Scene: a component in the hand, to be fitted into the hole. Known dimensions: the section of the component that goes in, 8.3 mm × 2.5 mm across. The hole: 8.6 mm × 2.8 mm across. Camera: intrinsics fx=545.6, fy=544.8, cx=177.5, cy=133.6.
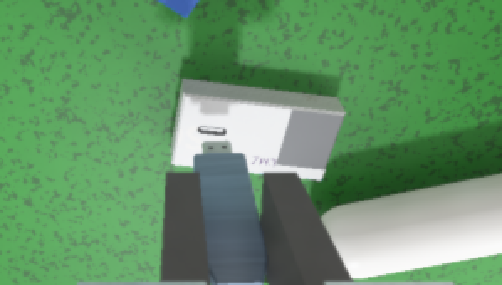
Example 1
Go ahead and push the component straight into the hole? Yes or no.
No. Swing the component's back end 5 degrees nearer to the camera, pivoting on its leading end. Twist it 8 degrees clockwise, as seen from its back end. Move the component 0.7 mm to the left and 0.6 mm further from the camera. Then slide it straight in.
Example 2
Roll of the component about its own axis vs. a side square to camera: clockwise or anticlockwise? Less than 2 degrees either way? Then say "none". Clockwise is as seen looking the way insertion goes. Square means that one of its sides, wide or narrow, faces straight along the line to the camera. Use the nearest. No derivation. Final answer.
clockwise
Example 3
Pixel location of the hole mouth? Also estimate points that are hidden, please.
(212, 131)
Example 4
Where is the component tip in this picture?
(216, 143)
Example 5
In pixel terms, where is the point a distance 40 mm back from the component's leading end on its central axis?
(234, 256)
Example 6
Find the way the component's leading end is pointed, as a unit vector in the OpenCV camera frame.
[-0.04, -0.60, 0.80]
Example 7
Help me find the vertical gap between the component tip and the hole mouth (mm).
7.6 mm
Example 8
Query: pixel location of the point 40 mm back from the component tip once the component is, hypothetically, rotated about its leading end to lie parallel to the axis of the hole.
(231, 246)
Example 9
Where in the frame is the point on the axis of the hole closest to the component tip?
(214, 145)
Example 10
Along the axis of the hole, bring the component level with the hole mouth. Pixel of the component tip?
(214, 129)
